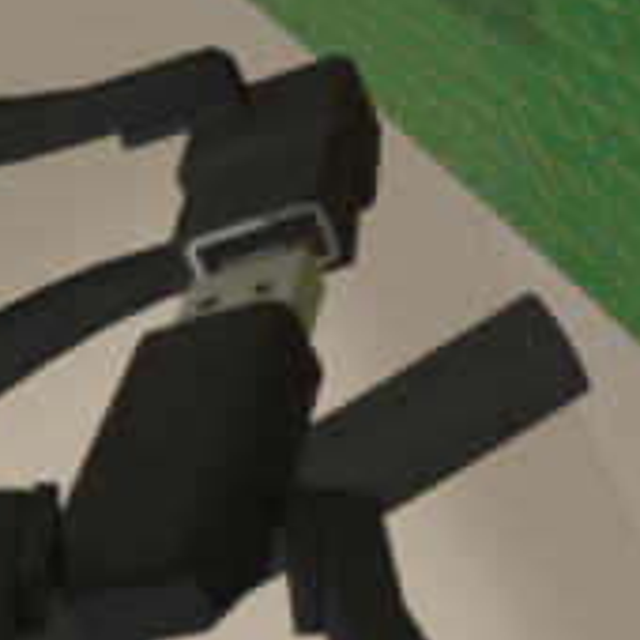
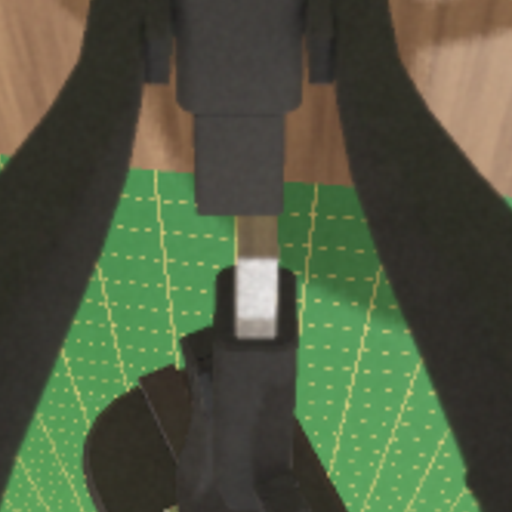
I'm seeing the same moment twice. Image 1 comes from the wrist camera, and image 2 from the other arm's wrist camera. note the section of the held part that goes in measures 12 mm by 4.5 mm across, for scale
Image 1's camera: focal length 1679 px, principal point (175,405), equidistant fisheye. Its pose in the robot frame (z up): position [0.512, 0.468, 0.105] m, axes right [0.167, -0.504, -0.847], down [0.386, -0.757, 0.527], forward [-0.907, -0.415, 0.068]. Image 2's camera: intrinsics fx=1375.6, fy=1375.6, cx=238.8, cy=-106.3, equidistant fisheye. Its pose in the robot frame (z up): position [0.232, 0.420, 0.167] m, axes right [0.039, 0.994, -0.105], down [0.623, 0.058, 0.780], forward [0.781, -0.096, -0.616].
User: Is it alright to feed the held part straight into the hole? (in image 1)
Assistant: Not yet. Tilt the held part's rear end 5.0° to the right and 3.9° nearer to the camera, pivoting on its tip. Shift the held part 2.6 mm further from the camera. Then push it straight in.
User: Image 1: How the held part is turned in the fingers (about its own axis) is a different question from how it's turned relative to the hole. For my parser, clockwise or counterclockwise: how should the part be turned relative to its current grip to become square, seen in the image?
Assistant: clockwise
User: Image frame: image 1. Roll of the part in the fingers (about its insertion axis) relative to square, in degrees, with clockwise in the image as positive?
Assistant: -25.8°
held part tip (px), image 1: (258,283)
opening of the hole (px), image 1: (262,251)
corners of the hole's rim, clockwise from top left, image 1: (193,248), (313,209), (332,253), (213,291)
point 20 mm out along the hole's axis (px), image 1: (240,359)
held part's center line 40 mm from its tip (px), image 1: (149,575)
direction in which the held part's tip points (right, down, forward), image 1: [0.24, -0.58, 0.78]
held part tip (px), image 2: (257,224)
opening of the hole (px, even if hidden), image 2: (239,161)
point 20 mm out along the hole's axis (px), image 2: (239,289)
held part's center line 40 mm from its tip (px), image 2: (252,462)
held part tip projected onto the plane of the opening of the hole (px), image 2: (258,151)
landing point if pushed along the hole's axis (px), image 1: (269,228)
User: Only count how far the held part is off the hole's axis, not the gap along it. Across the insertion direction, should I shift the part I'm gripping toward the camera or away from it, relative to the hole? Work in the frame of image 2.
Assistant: I should shift it toward the camera.
